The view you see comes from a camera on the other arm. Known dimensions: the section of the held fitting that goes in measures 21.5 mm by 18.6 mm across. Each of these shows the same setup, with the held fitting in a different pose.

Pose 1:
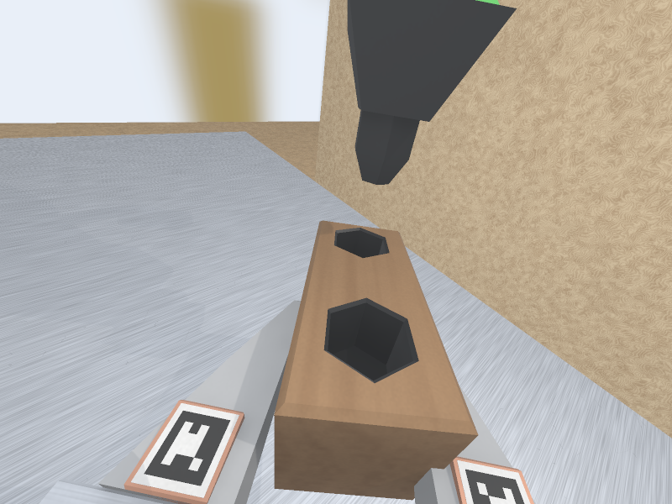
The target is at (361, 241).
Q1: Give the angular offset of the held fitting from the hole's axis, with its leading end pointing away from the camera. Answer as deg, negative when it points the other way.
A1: 0
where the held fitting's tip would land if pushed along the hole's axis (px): (361, 241)

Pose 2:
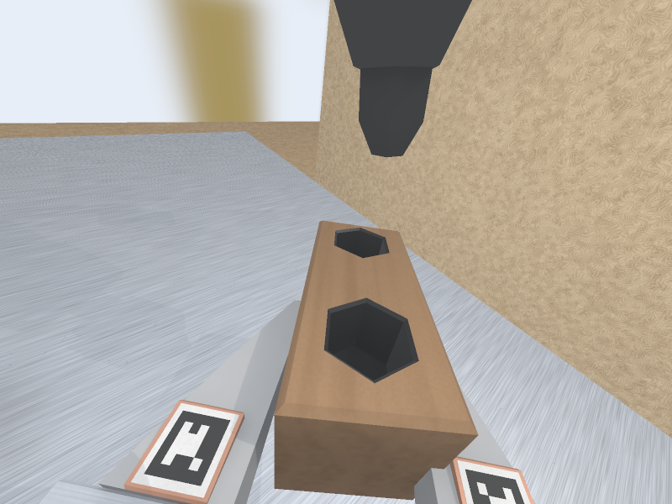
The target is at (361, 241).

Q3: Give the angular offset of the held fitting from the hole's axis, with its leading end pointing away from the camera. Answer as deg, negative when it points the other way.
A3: +4
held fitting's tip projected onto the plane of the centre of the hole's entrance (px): (364, 250)

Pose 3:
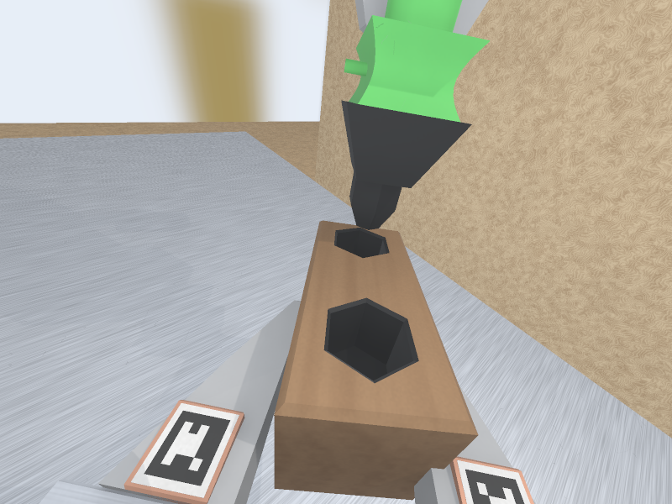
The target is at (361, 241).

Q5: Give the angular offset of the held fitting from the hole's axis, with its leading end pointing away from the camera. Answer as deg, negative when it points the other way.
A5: 0
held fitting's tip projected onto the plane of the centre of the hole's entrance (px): (364, 235)

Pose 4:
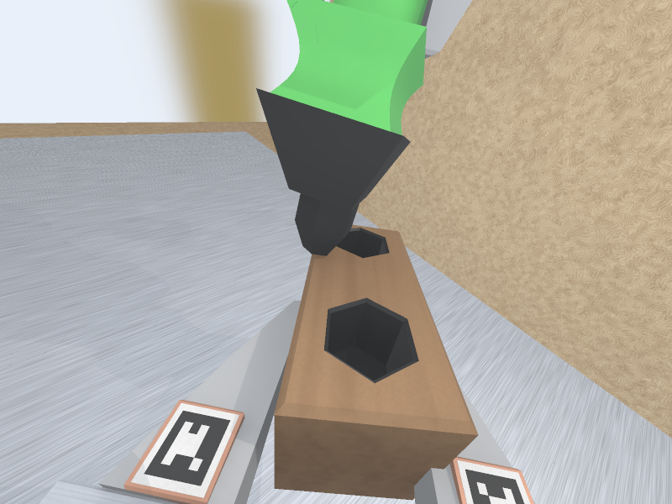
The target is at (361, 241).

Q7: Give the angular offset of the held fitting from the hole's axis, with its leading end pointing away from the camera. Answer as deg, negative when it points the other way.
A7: -5
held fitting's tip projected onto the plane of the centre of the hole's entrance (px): (316, 251)

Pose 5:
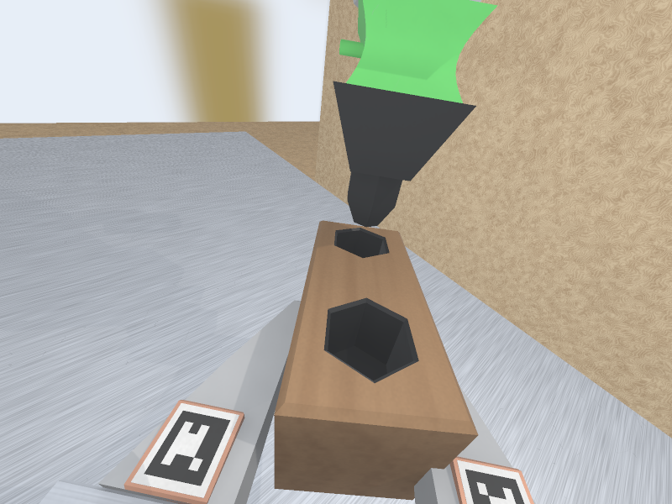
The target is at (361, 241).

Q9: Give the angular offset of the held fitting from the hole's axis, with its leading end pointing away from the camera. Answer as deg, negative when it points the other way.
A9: 0
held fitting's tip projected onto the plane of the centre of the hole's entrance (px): (361, 240)

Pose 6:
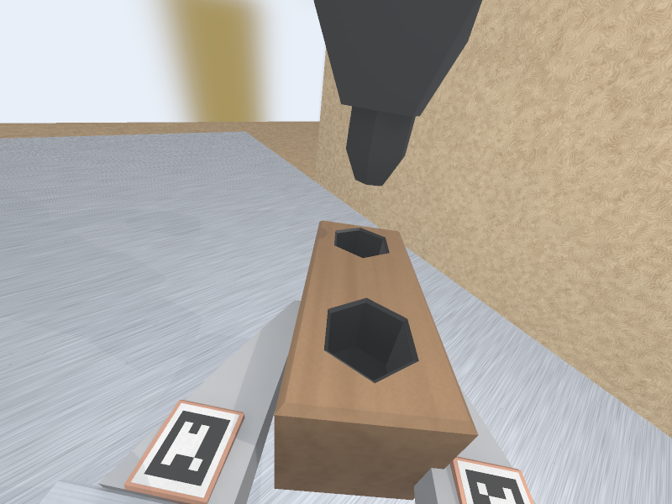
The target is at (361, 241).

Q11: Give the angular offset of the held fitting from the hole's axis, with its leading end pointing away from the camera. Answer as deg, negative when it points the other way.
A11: 0
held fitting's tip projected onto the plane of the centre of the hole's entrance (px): (356, 245)

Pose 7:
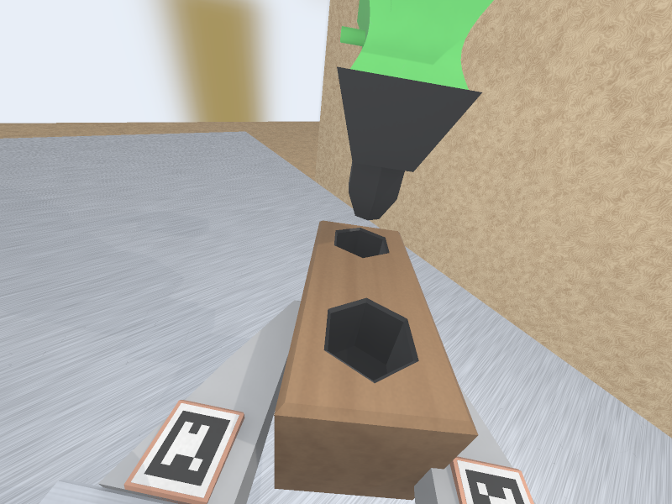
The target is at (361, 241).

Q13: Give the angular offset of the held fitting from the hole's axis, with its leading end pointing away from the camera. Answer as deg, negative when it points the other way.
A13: 0
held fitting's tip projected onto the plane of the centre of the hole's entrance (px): (361, 240)

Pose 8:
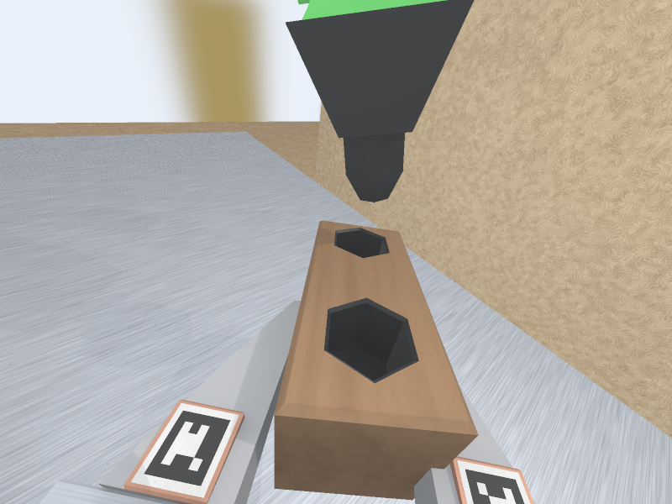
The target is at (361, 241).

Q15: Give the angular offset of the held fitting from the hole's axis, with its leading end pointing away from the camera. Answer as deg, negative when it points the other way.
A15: +3
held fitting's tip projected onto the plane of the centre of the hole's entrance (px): (361, 248)
